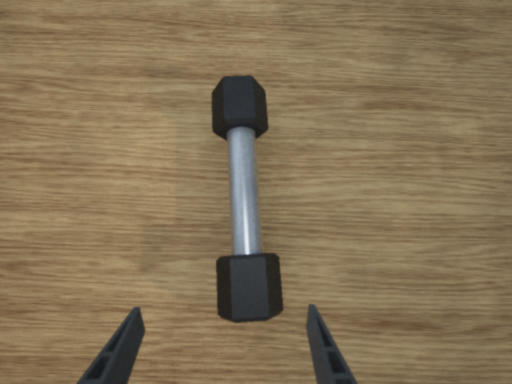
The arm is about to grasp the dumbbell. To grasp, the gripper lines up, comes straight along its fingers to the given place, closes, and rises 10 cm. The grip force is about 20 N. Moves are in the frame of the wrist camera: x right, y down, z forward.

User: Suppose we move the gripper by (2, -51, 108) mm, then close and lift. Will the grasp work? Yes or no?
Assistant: Yes

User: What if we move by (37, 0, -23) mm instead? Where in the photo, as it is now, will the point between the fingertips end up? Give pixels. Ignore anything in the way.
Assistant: (331, 350)

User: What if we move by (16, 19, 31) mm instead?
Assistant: (263, 326)
